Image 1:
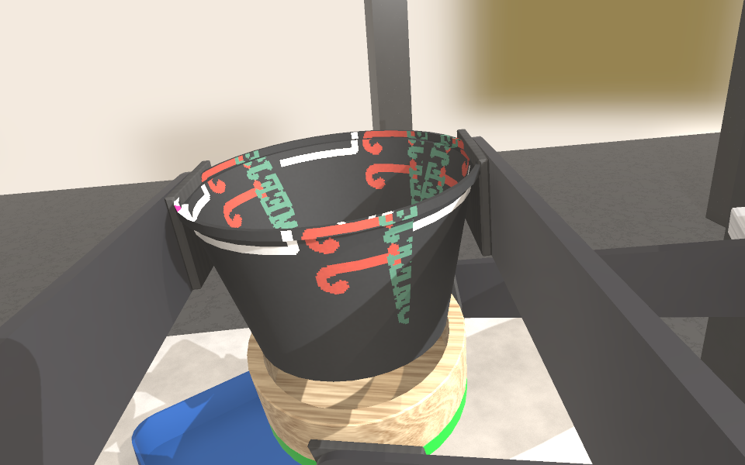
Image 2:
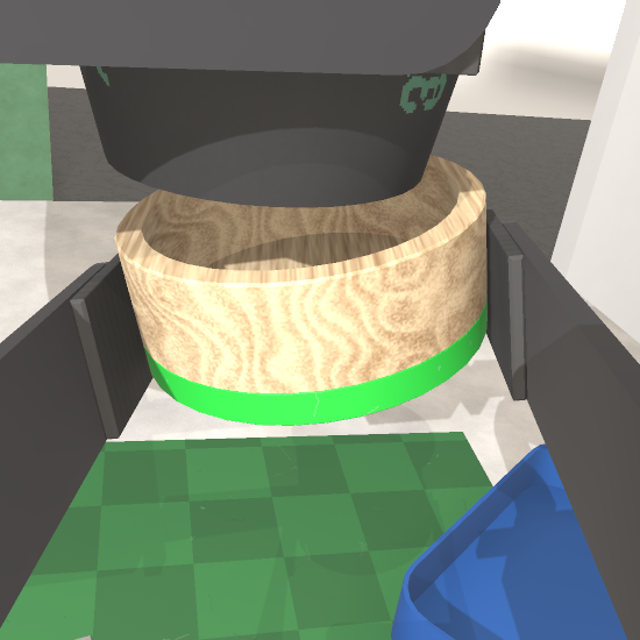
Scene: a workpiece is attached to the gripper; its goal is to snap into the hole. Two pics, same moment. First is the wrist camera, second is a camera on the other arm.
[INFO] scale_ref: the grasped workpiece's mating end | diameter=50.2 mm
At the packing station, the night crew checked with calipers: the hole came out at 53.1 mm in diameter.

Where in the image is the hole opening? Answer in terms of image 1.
(355, 329)
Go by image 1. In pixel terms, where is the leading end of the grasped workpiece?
(353, 318)
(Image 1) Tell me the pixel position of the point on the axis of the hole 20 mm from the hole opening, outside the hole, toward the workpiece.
(344, 275)
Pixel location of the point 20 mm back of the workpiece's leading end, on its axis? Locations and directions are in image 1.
(342, 251)
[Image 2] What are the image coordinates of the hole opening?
(300, 202)
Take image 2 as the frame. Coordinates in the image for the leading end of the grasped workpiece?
(268, 157)
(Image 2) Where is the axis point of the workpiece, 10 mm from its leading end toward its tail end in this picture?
(270, 93)
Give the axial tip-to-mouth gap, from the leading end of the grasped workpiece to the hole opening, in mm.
8.6
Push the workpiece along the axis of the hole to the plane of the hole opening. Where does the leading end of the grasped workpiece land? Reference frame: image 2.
(276, 208)
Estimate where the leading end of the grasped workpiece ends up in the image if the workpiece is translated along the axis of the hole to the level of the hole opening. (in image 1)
(357, 340)
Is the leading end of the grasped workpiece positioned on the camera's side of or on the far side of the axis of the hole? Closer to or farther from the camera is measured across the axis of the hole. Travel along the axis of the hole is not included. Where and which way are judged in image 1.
camera's side
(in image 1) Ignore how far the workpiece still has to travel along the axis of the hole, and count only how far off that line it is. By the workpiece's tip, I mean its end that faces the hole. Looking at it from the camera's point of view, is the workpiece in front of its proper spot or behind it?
front
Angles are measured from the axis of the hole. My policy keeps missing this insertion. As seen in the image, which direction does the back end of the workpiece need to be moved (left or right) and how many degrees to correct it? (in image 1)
Left, 2 degrees
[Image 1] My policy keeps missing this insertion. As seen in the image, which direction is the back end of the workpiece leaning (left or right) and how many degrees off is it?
Right, 2 degrees
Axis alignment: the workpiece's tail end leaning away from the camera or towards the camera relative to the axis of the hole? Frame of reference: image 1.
away
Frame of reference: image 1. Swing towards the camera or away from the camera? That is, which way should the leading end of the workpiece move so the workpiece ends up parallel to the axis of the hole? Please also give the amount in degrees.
11° away
